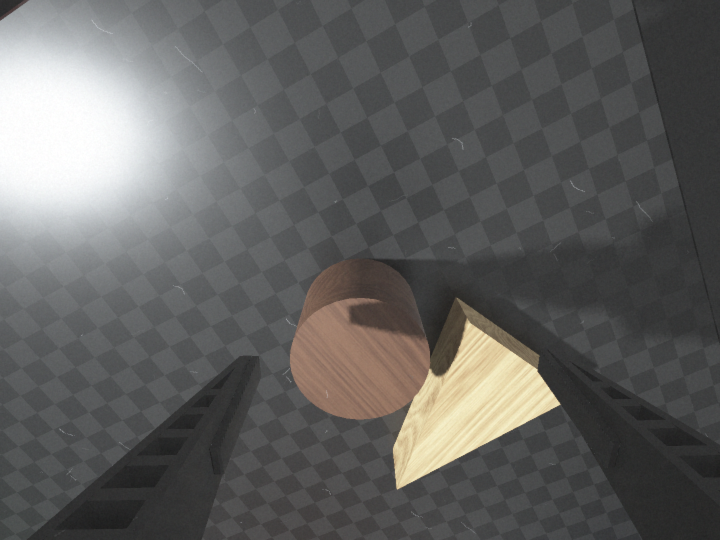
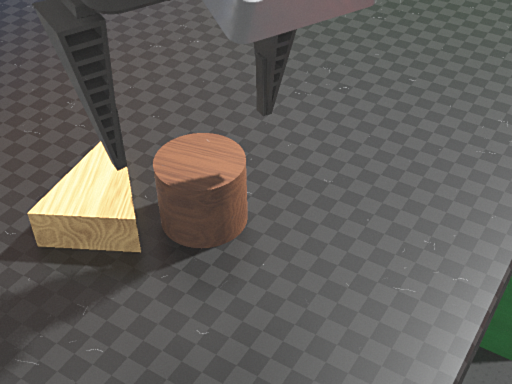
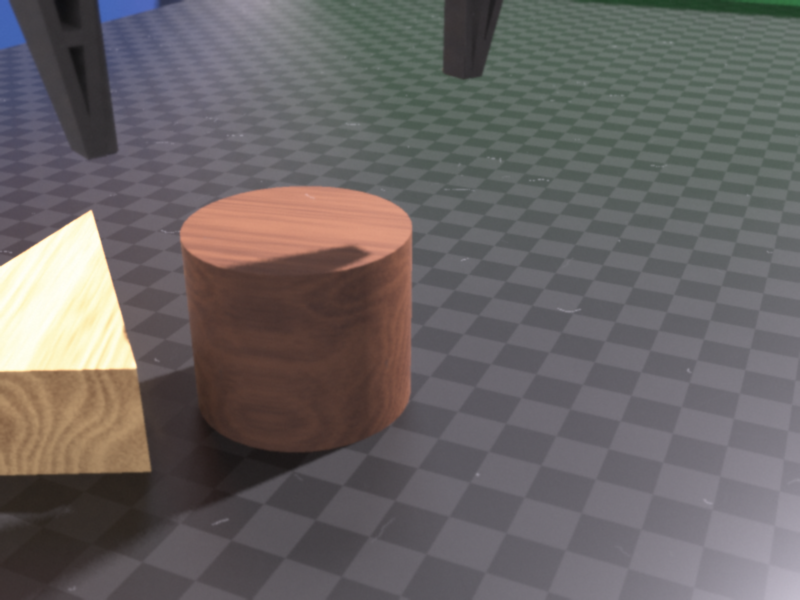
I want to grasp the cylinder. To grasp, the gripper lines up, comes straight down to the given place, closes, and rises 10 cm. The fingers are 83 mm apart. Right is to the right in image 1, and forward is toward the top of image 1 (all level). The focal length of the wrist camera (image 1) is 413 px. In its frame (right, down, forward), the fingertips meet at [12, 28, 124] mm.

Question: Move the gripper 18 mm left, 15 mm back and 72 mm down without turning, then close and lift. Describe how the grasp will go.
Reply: It's held firmly, and lifts cleanly.
